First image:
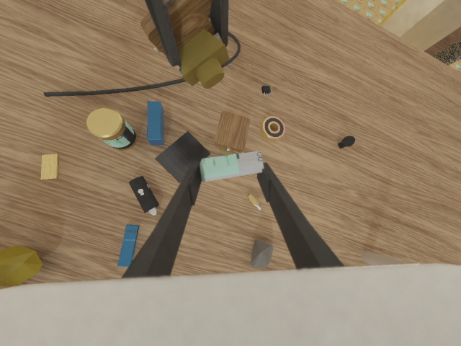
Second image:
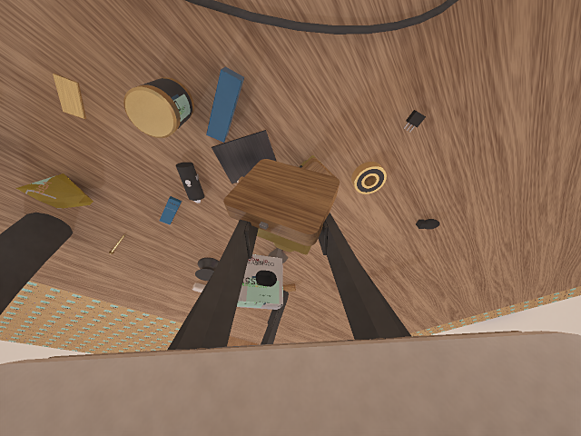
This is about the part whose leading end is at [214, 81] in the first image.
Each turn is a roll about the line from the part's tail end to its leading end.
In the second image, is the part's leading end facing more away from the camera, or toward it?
Away
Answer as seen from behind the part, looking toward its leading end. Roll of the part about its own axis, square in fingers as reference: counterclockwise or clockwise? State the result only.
Clockwise
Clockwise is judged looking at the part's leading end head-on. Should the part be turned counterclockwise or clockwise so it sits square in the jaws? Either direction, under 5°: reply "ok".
Clockwise
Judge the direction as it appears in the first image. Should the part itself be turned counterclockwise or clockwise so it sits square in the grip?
Clockwise
